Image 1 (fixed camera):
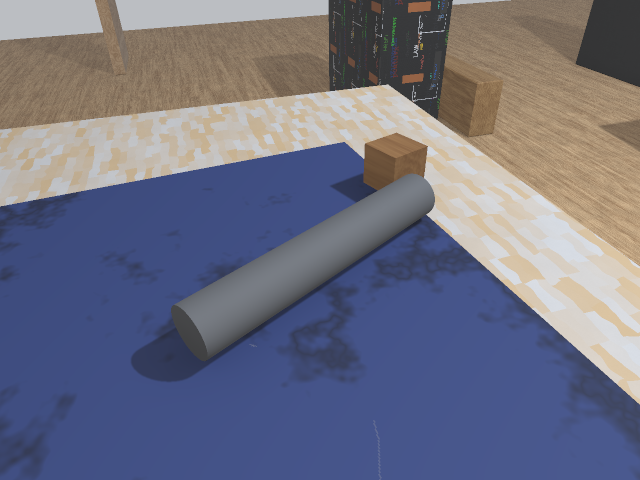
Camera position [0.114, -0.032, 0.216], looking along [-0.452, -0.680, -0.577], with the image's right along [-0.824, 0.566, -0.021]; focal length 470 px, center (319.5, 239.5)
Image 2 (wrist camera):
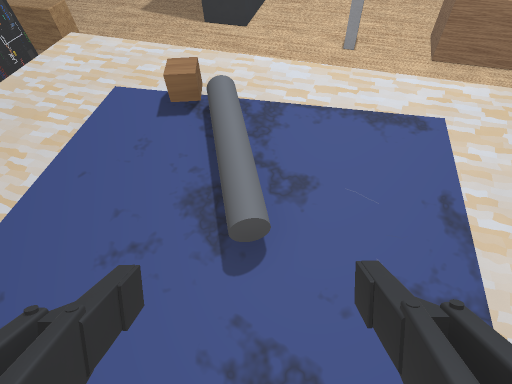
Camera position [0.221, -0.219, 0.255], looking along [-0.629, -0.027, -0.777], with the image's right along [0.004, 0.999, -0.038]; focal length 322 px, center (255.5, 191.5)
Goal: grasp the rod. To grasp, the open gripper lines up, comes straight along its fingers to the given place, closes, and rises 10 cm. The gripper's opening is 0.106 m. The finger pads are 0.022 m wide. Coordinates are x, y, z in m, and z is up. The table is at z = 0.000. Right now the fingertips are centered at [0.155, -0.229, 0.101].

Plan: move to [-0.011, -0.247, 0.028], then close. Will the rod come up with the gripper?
Yes

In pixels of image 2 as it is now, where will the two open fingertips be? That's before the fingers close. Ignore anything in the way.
[183, 156] and [288, 153]
